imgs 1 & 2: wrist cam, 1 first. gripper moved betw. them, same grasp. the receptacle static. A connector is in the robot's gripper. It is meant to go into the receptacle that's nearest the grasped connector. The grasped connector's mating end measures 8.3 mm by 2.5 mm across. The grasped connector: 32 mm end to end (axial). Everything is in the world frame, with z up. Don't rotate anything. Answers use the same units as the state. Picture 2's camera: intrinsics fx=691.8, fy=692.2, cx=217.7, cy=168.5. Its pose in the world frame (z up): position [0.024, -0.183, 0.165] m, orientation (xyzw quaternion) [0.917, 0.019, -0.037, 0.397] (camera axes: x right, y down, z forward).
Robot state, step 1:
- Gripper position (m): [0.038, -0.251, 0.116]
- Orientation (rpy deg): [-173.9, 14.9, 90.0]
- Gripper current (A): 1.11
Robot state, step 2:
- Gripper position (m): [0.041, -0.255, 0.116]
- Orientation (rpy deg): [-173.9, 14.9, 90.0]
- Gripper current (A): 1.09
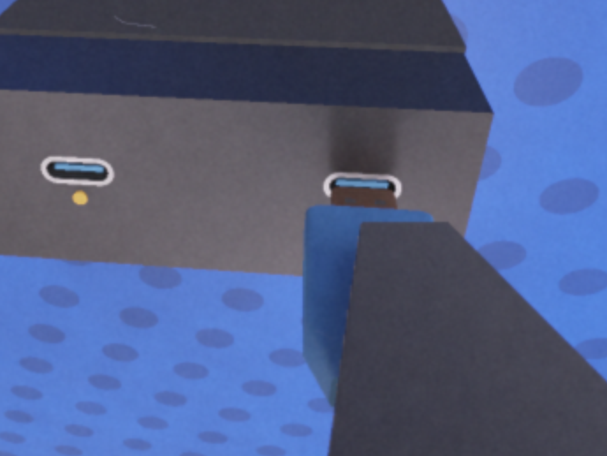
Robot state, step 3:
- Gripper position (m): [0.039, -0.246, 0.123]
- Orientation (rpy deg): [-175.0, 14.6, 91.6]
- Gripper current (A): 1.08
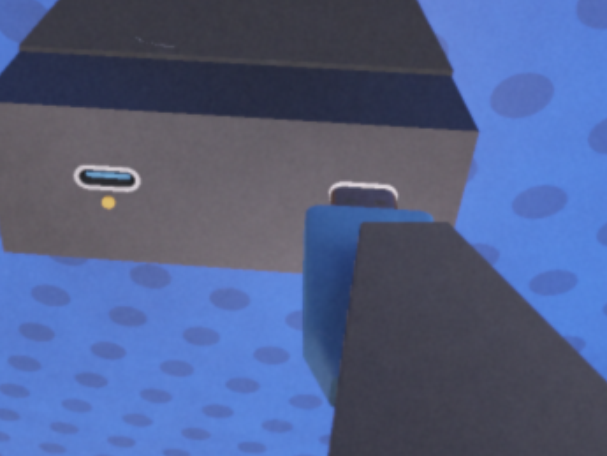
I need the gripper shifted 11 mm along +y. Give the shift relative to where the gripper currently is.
[0.000, 0.011, 0.000]
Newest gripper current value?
1.08 A
